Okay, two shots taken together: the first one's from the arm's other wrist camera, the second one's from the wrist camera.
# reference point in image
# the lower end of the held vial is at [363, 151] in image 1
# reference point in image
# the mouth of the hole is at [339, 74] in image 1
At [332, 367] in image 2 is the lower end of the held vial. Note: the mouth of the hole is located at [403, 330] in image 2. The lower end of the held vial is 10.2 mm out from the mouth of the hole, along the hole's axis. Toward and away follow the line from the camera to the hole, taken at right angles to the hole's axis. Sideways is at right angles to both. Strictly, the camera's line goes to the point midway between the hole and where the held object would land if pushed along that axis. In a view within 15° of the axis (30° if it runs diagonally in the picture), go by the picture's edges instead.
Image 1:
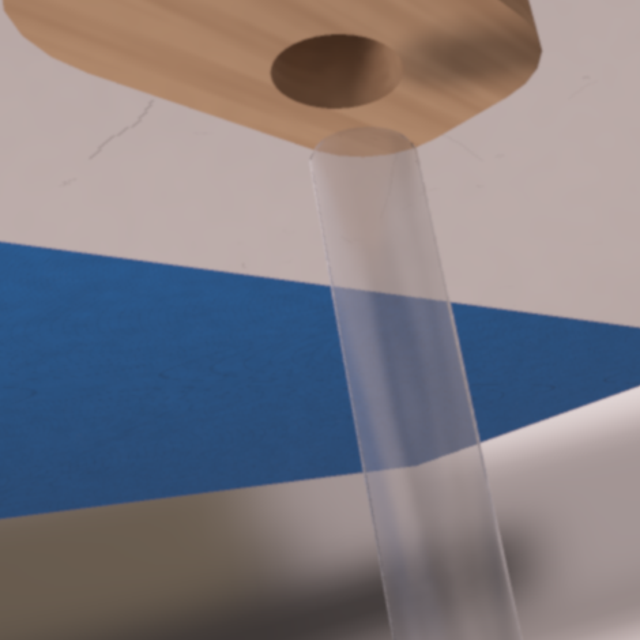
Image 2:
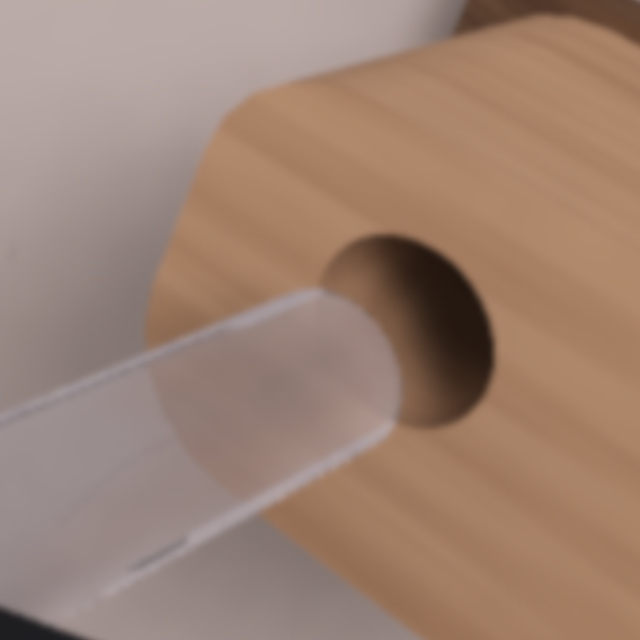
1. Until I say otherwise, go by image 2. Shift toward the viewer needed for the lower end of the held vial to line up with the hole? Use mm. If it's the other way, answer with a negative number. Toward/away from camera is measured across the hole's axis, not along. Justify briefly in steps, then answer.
Image 2: tip at [332, 367], hole at [403, 330]
Image 1: tip at [363, 151], hole at [339, 74]
Let g be the gap along the axis, d the offset away from image 2's camera, and s the offset downward in image 2
s ≈ 0.2 mm
In image 2 it looks 5.7 mm out along the axis: 0.48 g + 0.88 d = 5.7
In image 1 it looks 8.2 mm out along the axis: 0.83 g - 0.09 d - 0.56 s = 8.2
Solving: g = 10.1 mm, d = 1.0 mm
Answer: 1.0
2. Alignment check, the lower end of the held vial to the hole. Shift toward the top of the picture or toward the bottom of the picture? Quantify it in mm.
up, 0.2 mm
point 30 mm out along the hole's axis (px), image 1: [387, 324]
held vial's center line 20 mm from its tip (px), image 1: [397, 323]
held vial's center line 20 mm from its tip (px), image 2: [193, 435]
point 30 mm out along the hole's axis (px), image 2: [204, 426]
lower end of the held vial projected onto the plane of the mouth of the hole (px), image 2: [394, 337]
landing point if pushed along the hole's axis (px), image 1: [347, 71]
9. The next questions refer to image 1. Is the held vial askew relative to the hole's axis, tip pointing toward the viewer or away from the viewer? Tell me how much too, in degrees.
0°
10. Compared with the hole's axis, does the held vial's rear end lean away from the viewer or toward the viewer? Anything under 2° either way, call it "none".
none
